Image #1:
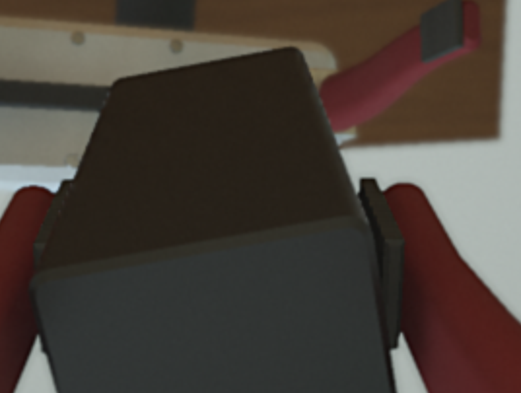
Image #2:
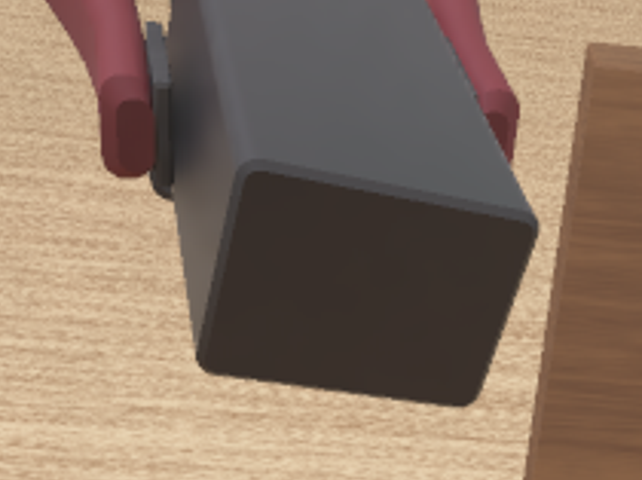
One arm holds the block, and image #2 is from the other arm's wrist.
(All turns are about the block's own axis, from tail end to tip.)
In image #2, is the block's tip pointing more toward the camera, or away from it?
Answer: toward
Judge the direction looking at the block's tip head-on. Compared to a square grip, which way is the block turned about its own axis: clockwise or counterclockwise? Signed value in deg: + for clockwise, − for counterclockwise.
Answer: +11
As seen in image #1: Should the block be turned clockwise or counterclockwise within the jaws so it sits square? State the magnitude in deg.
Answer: clockwise, 11 degrees
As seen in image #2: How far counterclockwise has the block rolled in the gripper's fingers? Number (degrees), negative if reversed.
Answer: -11
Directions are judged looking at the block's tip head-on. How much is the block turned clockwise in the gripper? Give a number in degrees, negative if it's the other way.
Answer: +11
